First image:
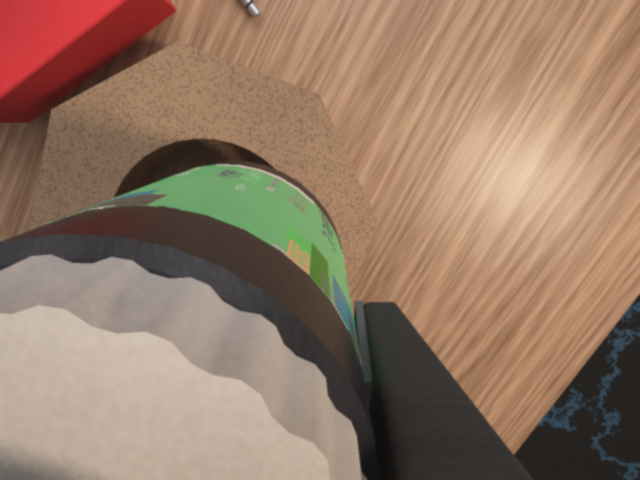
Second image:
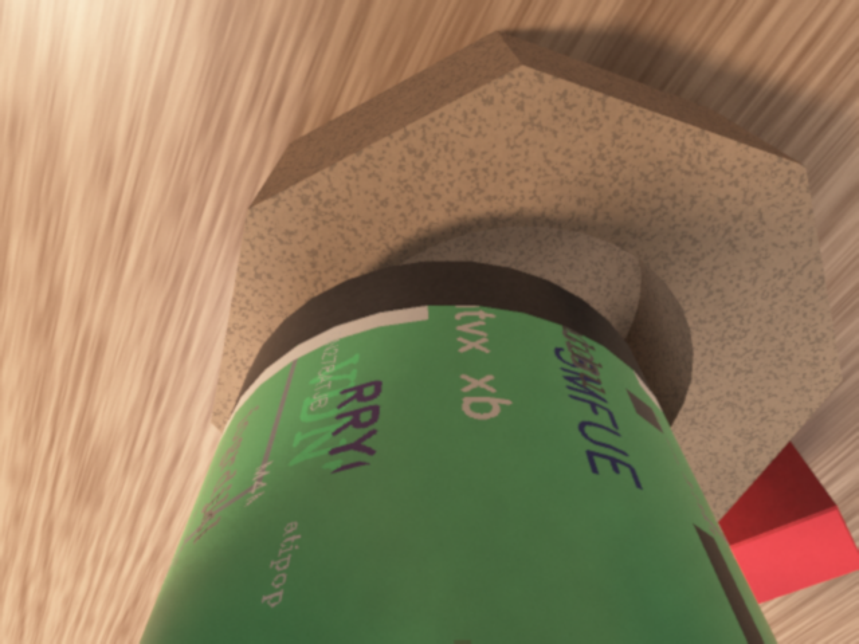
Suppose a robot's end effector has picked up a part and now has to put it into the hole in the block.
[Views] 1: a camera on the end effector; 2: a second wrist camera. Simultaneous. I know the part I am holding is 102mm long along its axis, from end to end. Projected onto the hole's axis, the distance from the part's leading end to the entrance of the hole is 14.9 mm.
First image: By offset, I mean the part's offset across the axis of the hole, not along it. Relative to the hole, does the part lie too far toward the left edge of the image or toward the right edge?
It lies too far toward the right edge.
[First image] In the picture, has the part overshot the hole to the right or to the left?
It has overshot to the right.
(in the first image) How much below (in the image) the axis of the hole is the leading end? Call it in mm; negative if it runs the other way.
4.3
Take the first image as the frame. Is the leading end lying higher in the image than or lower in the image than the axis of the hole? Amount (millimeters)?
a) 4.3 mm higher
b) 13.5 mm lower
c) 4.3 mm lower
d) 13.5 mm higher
c
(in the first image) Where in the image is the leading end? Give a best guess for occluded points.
[239, 264]
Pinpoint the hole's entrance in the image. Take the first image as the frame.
[207, 239]
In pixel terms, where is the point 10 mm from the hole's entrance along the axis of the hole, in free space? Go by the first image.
[200, 247]
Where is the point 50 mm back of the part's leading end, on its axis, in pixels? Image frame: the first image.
[196, 341]
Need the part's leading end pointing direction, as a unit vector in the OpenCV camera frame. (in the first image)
[0.00, -0.26, 0.97]
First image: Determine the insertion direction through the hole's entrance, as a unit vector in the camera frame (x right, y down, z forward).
[0.00, -0.26, 0.97]
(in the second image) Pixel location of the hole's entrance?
[510, 391]
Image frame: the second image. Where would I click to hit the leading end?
[443, 431]
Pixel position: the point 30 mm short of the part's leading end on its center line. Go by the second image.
[450, 603]
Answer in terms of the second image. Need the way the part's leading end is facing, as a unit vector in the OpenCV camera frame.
[-0.01, -0.54, 0.84]
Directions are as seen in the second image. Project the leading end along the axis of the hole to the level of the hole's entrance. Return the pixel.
[440, 375]
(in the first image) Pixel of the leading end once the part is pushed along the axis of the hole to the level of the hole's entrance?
[246, 251]
